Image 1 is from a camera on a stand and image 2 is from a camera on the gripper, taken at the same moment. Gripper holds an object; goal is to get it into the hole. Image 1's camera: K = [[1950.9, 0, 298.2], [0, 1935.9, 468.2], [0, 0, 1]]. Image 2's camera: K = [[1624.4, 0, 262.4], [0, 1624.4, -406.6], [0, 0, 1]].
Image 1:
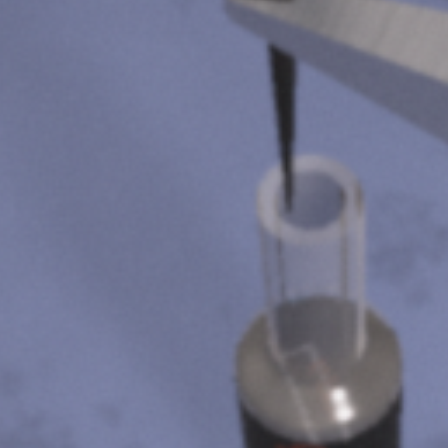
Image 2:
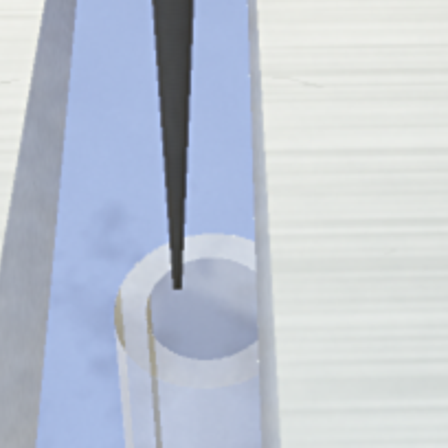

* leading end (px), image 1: x=289, y=209
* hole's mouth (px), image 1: x=309, y=199
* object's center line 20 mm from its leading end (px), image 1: x=286, y=144
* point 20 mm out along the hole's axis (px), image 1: x=306, y=137
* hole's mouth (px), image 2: x=208, y=307
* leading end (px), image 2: x=177, y=286
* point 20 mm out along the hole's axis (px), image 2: x=201, y=161
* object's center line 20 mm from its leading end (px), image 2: x=175, y=142
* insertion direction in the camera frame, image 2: [0.02, 0.91, 0.41]
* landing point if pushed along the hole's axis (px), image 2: x=177, y=287
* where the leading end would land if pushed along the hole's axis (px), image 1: x=289, y=209
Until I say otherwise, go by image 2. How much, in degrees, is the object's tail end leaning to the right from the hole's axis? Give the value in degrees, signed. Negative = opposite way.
2
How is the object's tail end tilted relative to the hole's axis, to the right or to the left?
right
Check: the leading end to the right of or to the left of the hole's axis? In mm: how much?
3.2 mm left
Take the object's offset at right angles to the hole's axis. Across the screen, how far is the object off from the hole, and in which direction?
3.2 mm to the left
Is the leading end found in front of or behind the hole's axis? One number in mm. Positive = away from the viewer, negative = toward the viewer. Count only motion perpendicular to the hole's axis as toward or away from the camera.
2.9
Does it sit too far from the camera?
Yes.
